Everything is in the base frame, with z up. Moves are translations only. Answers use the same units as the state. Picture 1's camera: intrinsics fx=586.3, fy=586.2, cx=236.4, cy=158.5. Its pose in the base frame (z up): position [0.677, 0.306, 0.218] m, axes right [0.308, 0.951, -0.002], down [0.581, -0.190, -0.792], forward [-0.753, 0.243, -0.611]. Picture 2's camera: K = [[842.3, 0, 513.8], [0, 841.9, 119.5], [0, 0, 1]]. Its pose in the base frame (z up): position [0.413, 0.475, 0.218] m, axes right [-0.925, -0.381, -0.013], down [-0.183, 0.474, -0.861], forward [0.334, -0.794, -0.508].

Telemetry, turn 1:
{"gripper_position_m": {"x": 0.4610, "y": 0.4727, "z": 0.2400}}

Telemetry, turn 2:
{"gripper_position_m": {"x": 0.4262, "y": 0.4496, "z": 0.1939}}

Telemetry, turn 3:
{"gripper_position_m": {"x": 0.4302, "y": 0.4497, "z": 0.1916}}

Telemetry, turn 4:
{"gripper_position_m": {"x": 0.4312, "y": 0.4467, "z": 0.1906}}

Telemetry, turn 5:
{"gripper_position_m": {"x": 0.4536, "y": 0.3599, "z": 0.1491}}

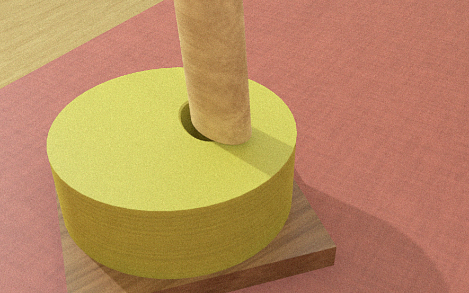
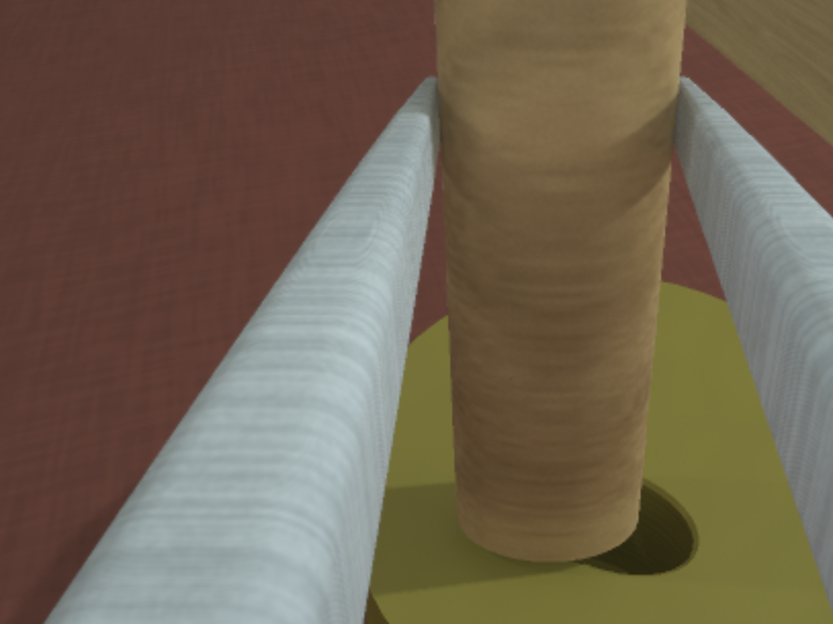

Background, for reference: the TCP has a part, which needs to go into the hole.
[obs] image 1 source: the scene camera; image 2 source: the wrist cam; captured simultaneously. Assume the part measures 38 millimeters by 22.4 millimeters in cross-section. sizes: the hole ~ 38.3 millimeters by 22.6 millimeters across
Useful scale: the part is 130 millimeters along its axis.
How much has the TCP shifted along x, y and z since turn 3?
{"x": 0.0234, "y": -0.0898, "z": -0.0425}
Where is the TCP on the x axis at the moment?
0.4536 m
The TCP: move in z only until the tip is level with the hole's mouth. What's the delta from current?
{"x": 0.0000, "y": 0.0000, "z": -0.0010}
